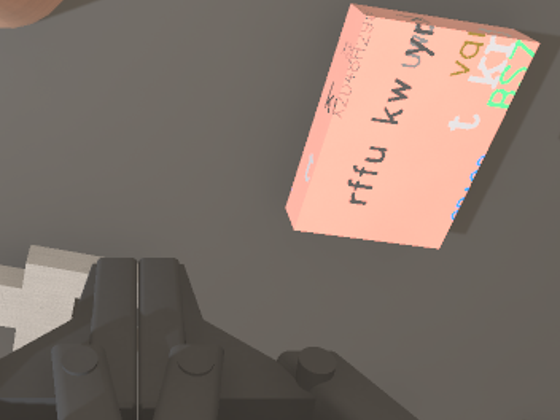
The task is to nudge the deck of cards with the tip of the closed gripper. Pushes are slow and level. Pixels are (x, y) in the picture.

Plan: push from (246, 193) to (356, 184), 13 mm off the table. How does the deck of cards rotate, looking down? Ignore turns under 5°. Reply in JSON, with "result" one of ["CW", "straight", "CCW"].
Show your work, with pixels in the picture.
In the picture, it goes mostly right.
The center of mass is at (398, 134). Projected to the push's height, it's at (401, 139).
The push's line passes below the center of mass.
Pushing right, below the center of mass, turns it counterclockwise.
Answer: {"result": "CCW"}
